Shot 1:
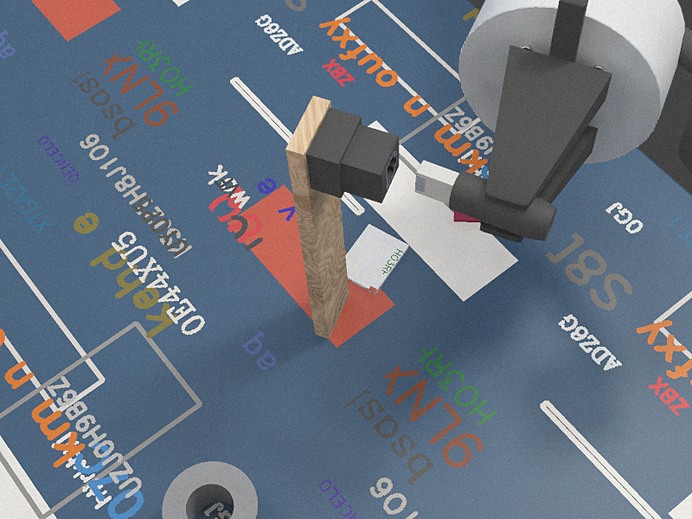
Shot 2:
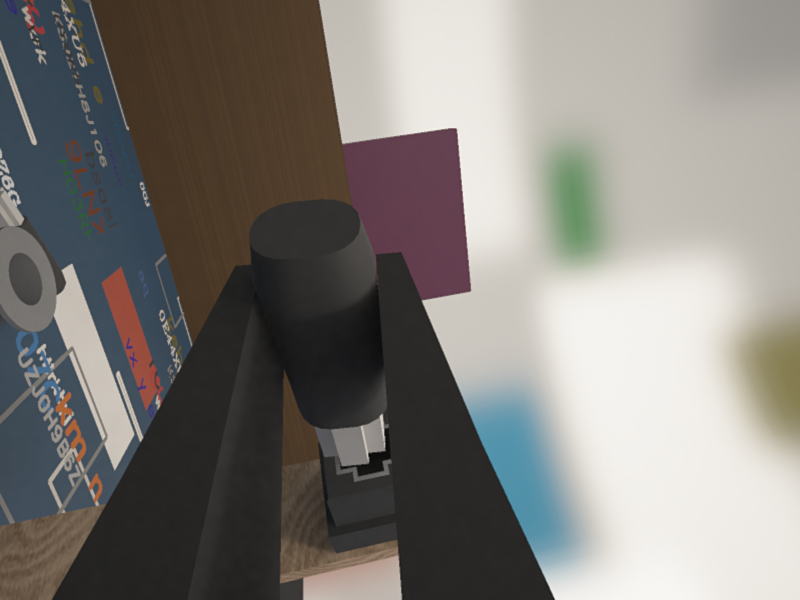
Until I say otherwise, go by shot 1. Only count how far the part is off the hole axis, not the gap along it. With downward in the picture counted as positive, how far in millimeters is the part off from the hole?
-1.0 mm

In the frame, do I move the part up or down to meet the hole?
down

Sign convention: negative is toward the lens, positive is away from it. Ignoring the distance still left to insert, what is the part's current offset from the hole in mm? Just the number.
2.9

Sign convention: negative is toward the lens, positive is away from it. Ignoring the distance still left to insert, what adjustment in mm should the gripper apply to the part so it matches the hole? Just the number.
-2.9

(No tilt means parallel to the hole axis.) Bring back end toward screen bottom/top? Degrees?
Toward screen top, 3°
